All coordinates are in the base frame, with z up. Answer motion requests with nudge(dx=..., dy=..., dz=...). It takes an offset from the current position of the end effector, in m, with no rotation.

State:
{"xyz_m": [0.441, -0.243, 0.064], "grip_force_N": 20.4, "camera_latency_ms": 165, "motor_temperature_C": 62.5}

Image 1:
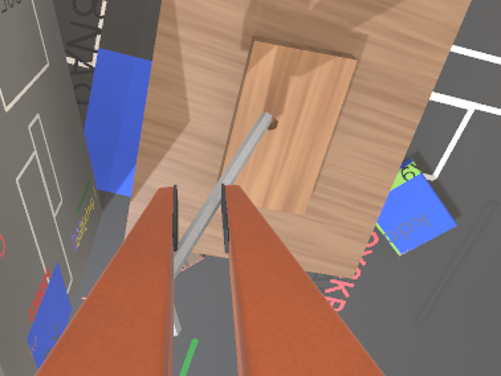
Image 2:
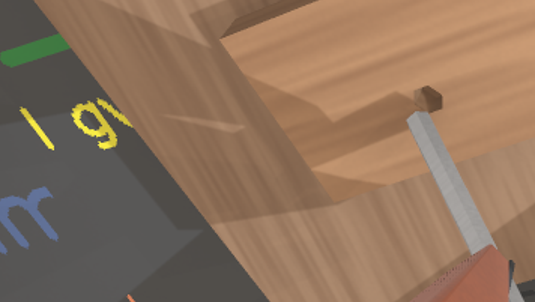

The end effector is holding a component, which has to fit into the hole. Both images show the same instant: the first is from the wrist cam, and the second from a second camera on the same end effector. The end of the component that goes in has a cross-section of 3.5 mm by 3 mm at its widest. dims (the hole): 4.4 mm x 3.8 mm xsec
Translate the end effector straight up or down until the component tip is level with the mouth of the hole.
nudge(dx=0.000, dy=0.000, dz=-0.001)
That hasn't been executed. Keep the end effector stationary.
nudge(dx=0.000, dy=0.000, dz=0.000)
